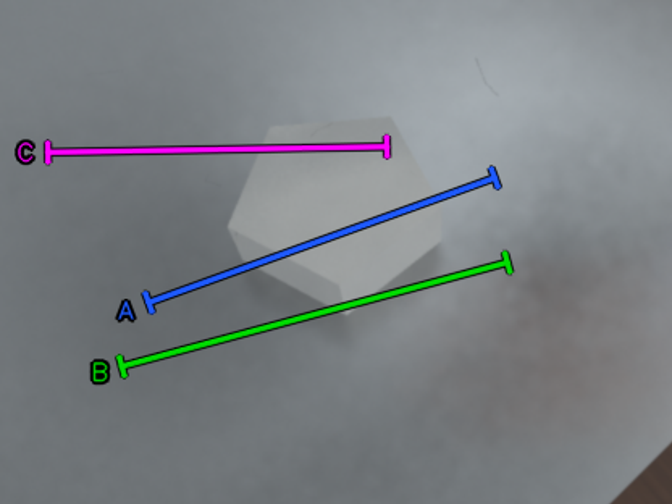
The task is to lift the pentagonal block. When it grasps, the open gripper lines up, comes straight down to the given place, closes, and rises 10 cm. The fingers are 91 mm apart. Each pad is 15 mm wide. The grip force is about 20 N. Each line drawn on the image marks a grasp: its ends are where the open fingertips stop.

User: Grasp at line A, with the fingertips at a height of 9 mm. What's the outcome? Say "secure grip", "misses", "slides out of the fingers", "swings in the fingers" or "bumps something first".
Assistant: secure grip
